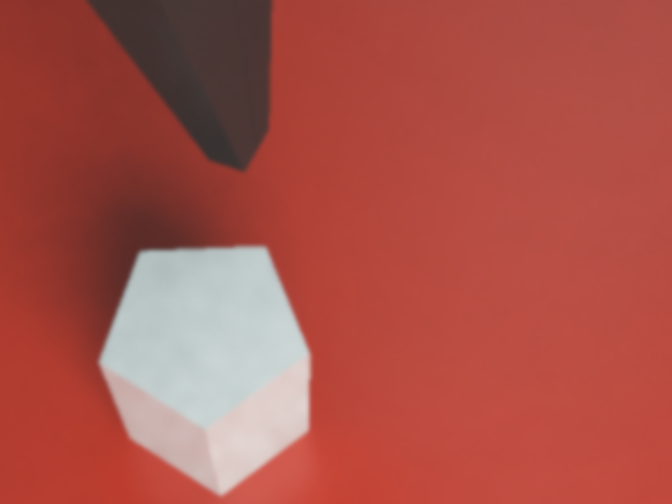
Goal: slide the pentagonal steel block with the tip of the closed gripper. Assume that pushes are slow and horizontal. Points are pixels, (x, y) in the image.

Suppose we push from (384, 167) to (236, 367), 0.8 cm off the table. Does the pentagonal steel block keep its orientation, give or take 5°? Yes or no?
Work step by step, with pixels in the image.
In the image, it goes mostly down.
The center of mass is at (212, 370). Projected to the push's height, it's at (216, 393).
The push's line passes through the center of mass.
Pushing down, through the center of mass, slides it with almost no turn.
Answer: Yes
